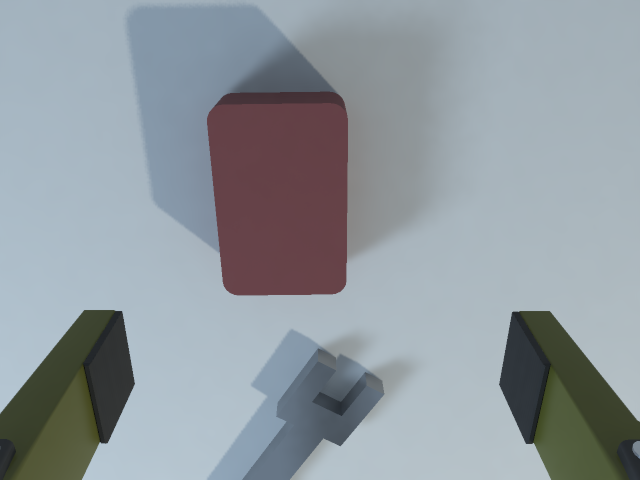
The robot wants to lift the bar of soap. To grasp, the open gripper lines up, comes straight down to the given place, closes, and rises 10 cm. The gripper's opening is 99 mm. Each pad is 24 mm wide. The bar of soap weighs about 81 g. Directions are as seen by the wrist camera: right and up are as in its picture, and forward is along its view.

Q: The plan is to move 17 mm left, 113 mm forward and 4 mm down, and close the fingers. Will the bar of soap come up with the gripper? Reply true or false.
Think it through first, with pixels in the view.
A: Open fingertips: (176, 310) and (387, 310)
Their height above the table: 8 mm
Way in: clear.
Between the pads: nothing. They close 6 mm to the side of it.
Answer: false
